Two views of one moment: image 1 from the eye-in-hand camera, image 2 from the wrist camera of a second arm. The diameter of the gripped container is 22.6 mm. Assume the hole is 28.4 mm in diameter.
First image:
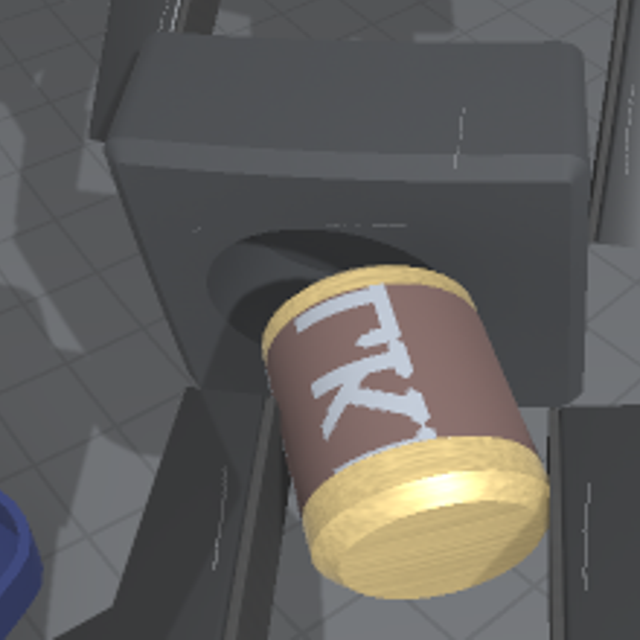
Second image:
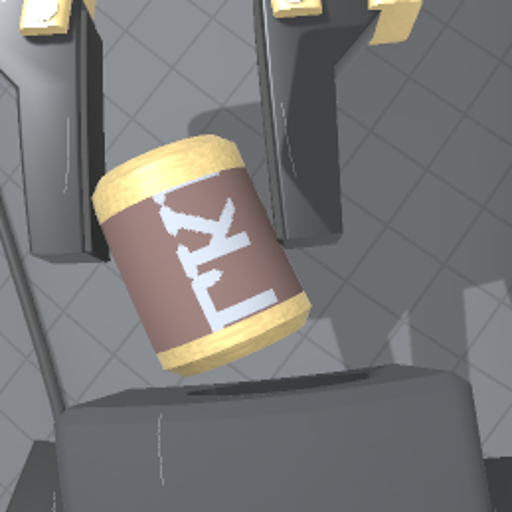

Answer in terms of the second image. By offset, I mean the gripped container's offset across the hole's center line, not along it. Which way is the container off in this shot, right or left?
It's off to the left.

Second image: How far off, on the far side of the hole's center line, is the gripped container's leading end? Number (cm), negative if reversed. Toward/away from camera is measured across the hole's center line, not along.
-0.51

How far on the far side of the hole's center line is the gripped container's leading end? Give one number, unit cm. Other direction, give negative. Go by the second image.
-0.51

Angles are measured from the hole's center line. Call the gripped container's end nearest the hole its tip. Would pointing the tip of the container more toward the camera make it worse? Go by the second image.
No

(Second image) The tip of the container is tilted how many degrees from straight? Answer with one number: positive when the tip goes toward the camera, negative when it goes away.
-4°

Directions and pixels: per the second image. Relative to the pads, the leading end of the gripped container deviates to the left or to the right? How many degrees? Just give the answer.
Right, 19°

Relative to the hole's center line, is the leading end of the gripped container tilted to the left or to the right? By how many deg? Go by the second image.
Right, 19°

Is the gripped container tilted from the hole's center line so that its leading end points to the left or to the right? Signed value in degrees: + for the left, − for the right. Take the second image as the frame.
-19
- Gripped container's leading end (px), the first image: (366, 322)
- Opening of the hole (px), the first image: (331, 304)
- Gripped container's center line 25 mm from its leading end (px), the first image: (429, 513)
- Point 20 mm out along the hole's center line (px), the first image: (309, 454)
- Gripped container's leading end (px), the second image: (244, 350)
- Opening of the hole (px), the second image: (284, 385)
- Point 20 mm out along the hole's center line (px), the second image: (267, 253)
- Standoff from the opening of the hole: 0.57 cm
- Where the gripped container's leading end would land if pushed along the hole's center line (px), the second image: (248, 390)
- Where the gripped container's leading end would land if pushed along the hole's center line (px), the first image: (371, 280)

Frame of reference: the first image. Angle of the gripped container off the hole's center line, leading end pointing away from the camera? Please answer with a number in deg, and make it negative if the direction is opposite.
8

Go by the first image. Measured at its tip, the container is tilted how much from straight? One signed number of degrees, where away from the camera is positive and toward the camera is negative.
+8°

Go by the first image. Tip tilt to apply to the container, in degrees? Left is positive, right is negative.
-17°

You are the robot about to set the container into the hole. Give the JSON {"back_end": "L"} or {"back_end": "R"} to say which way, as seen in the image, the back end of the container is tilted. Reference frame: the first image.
{"back_end": "R"}
